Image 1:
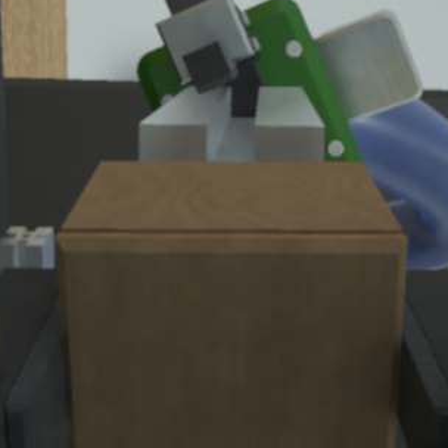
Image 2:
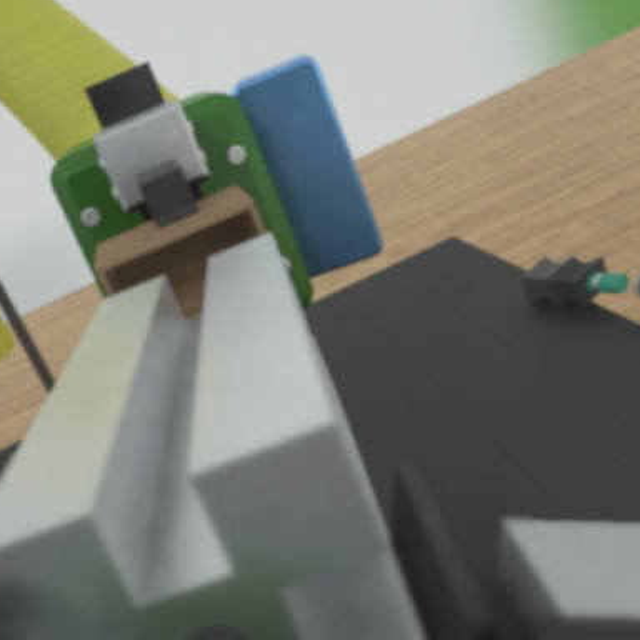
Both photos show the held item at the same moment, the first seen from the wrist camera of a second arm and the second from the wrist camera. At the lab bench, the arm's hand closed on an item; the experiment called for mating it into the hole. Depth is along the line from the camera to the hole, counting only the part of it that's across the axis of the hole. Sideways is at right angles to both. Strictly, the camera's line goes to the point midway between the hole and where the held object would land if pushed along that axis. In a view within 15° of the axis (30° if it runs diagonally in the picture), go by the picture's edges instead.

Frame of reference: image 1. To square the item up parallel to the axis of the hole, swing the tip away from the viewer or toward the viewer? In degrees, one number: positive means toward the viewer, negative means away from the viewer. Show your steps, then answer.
Tip at [230, 215]
50 mm back along its center line: [241, 157]
If it were straight, that would be at [230, 132]
The difference has a component of 24.5 px away from the viewer
At about 4.04 px/mm, that's 24.5 / 4.04 = 6.1 mm
Its tail end leans asin(6.1 / 50) = 7° that way, so its tip points toward the viewer
Answer: -7
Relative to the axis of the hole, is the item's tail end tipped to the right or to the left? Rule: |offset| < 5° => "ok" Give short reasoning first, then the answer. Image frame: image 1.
Tip at [230, 215]
50 mm back along its center line: [241, 157]
If it were straight, that would be at [230, 132]
The difference has a component of 10.9 px to the right
At about 4.21 px/mm, that's 10.9 / 4.21 = 2.6 mm
Its tail end leans asin(2.6 / 50) = 3° that way, so its tip points to the left
Answer: ok
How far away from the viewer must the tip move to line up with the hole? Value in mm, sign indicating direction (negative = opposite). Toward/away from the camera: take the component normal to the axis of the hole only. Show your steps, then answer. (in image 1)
Image 1: tip at [230, 215], hole at [231, 279]
Image 2: tip at [221, 346], hole at [206, 309]
Let g be the gap along the axis, d the offset away from image 1's camera, and s the offset to the right in image 1
s ≈ -0.1 mm
In image 1 it looks 10.0 mm out along the axis: 0.47 g - 0.88 d = 10.0
In image 2 it looks 0.1 mm across the axis (right is positive): -1.0 d - 0.04 s = 0.1
Solving: g = 21.1 mm, d = -0.1 mm
Answer: 0.1
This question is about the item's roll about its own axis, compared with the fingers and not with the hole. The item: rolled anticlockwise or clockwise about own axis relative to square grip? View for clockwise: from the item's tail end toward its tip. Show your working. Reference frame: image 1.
Across its tip, its midline runs from [139, 213] to [322, 217]
Square in the fingers, that would run from [147, 249] to [315, 181]
So it's rolled about 24° anticlockwise
Answer: Anticlockwise
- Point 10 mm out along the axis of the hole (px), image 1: [231, 246]
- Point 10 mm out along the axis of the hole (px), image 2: [212, 325]
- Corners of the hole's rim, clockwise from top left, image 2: [102, 271], [249, 208], [305, 345], [165, 407]
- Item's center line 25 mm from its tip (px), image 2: [220, 407]
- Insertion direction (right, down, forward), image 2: [-0.12, -0.20, 0.97]
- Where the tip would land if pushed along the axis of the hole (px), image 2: [207, 310]
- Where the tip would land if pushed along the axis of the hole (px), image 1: [230, 279]
